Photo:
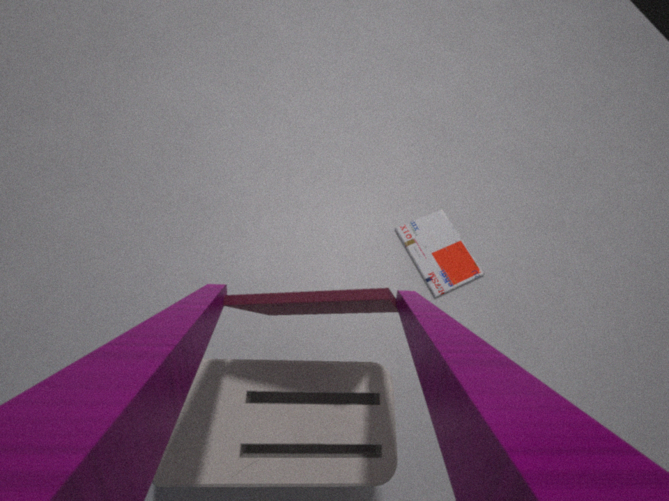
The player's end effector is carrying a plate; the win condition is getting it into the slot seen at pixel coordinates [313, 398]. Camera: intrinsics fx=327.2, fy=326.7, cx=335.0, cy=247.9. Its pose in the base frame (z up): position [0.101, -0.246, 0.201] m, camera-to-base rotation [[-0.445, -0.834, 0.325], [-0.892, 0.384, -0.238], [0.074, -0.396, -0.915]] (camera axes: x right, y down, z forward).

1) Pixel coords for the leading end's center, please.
(331, 309)
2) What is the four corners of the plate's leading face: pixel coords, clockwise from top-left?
(270, 307), (399, 303), (399, 312), (269, 315)
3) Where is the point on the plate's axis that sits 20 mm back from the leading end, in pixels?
(316, 303)
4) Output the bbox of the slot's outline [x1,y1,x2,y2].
[245, 391, 380, 405]
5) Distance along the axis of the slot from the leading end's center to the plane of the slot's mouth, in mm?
Unclear when looking along the axis: probably 13 to 30 mm. A side view would help.
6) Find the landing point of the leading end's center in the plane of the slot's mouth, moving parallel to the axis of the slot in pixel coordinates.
(328, 318)
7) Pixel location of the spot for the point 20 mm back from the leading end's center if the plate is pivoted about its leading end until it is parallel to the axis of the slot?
(334, 297)
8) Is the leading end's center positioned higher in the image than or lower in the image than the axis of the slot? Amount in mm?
36 mm higher
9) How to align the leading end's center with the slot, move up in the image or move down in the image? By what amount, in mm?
36 mm down
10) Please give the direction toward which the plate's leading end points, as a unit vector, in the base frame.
[-0.06, -0.35, -0.94]
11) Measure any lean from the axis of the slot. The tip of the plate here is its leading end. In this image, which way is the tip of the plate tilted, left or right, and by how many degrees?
Right, 20 degrees
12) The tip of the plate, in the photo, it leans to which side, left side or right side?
right
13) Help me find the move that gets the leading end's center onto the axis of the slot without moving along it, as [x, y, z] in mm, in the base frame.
[-29.2, 21.8, 0.0]
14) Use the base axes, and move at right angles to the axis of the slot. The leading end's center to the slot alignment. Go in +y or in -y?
+y
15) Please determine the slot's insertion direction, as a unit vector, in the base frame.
[0.00, 0.00, -1.00]
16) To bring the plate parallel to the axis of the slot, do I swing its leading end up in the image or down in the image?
Down
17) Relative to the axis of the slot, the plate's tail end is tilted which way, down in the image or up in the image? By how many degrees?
6° down
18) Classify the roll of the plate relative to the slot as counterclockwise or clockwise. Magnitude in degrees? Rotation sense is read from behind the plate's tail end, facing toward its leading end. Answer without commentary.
0°
